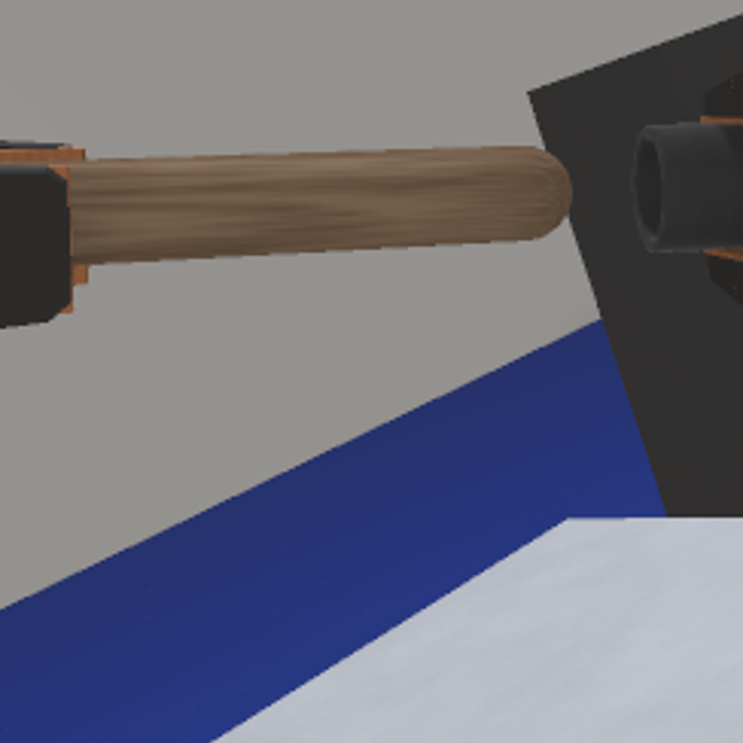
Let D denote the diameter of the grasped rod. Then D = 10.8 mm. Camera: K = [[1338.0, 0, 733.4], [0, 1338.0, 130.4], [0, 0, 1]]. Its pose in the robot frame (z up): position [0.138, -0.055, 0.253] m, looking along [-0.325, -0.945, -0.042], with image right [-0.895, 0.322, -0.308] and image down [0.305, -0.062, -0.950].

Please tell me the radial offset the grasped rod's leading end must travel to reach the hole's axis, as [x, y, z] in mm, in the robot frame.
[0.0, -0.4, -0.1]
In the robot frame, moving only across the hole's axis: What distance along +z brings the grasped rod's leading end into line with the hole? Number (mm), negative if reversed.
0
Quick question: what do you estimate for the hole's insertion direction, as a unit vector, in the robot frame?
[-0.96, 0.00, -0.28]
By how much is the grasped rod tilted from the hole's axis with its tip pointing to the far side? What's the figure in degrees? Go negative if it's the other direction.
0
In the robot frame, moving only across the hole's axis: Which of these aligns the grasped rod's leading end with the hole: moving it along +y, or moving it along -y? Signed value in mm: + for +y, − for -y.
0
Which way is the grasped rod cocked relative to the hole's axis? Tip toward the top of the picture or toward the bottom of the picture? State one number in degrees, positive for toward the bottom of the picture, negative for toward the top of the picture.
0
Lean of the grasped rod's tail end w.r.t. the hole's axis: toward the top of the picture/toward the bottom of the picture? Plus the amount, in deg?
0 degrees
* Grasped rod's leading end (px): (570, 191)
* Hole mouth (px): (647, 189)
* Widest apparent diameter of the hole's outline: 100 px
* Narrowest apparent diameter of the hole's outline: 26 px
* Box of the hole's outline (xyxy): [634, 139, 661, 239]
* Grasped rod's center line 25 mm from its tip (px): (343, 201)
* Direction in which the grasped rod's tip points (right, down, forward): [0.94, -0.03, 0.33]
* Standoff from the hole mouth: 9 mm
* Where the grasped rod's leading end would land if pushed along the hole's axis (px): (648, 187)
